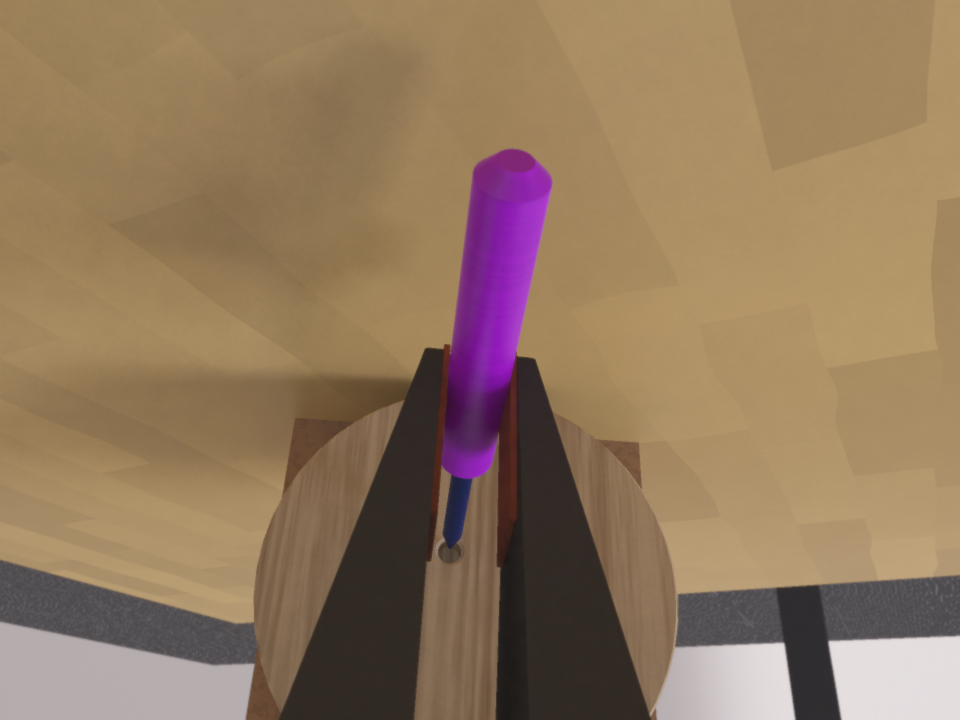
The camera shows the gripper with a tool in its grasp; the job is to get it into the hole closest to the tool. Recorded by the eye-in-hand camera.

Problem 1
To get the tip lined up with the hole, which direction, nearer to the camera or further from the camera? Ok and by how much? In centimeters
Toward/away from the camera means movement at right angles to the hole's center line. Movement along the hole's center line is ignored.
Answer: Nearer, 0.05 cm
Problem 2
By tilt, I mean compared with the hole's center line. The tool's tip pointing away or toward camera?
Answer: toward
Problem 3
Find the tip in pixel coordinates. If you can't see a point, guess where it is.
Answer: [449, 547]
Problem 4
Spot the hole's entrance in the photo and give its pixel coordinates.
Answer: [449, 551]
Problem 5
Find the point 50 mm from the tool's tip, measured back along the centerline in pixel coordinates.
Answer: [485, 335]
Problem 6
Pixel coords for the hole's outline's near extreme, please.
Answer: [447, 562]
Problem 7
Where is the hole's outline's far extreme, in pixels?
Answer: [452, 539]
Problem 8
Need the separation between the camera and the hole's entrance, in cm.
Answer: 13.1 cm
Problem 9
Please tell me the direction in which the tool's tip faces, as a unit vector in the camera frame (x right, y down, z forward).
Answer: [-0.11, 0.66, 0.74]
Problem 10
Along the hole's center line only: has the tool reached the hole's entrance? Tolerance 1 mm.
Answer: Yes
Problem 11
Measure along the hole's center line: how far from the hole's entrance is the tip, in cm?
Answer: 0.02 cm
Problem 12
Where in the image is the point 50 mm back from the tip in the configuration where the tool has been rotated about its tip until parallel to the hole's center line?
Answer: [477, 420]
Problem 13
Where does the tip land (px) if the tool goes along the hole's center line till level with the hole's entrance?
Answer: [449, 548]
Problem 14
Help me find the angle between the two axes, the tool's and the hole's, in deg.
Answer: 13°
